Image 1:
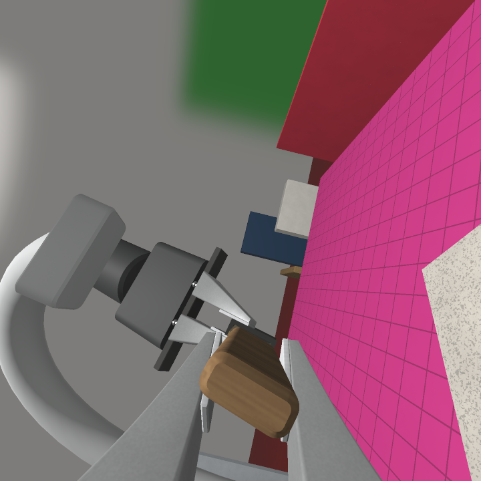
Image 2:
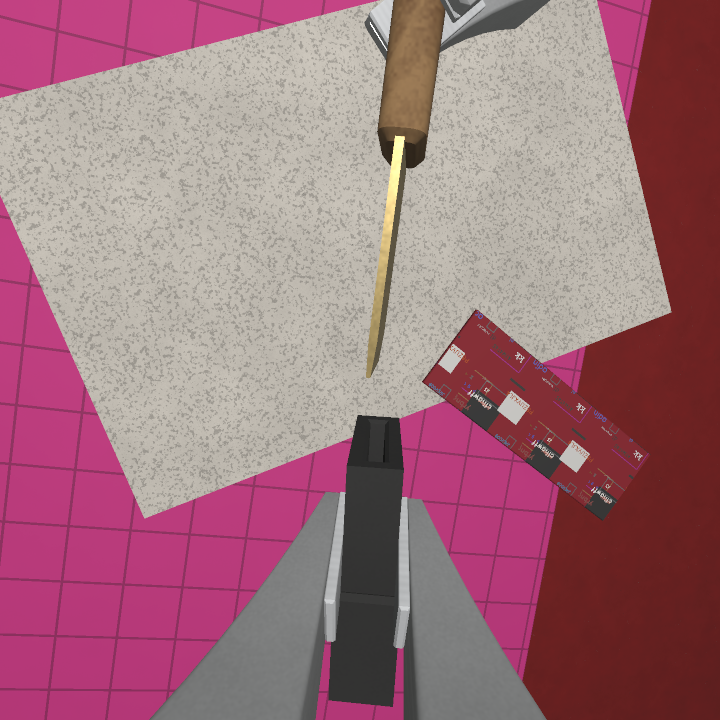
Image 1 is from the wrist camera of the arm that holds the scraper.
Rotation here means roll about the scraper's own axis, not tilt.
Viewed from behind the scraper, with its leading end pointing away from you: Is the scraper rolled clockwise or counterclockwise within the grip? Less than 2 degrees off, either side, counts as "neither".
Clockwise
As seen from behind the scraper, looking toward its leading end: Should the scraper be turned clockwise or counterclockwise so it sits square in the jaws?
Counterclockwise
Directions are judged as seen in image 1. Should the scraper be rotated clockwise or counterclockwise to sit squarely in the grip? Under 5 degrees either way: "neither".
Counterclockwise
